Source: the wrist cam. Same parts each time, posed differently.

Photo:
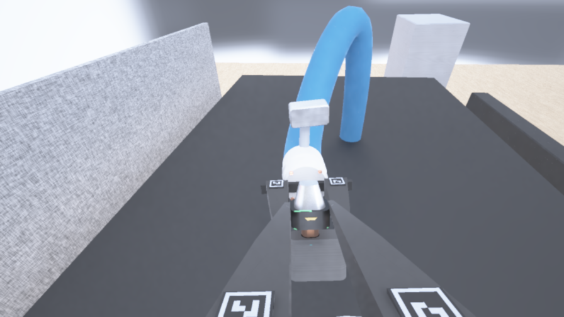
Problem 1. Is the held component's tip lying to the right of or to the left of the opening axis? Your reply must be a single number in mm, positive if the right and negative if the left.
0.0
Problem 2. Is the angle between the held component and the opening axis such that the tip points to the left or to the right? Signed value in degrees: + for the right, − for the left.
0
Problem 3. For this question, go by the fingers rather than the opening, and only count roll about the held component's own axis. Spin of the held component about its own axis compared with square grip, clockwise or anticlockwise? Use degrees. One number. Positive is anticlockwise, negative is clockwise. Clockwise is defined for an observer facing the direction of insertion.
0
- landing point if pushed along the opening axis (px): [310, 234]
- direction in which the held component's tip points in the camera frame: [0.06, 0.97, 0.22]

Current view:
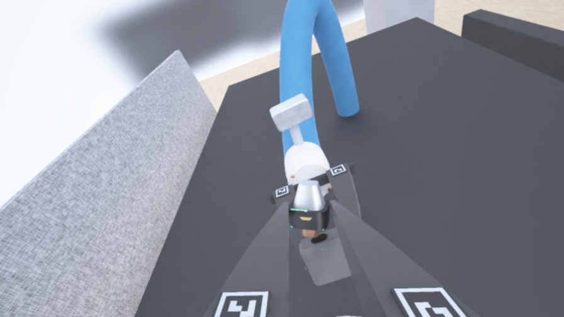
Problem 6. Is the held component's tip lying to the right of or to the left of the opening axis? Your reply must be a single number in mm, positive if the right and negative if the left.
-4.9
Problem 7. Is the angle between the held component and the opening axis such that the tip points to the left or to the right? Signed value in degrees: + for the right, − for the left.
-20
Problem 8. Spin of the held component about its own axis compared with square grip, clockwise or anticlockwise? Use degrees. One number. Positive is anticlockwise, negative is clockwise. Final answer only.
-16
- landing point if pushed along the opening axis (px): [313, 242]
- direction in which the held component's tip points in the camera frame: [0.06, 0.97, 0.22]

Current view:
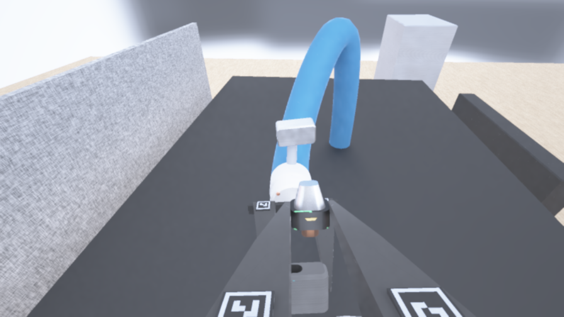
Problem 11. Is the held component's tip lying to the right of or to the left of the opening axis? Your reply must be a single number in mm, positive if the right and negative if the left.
+13.4
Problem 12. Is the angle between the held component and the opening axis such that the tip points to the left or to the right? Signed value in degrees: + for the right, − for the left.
0
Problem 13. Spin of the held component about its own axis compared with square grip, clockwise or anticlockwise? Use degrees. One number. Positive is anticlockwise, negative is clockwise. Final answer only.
0
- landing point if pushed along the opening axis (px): [311, 265]
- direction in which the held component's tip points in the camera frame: [0.05, 0.97, 0.24]
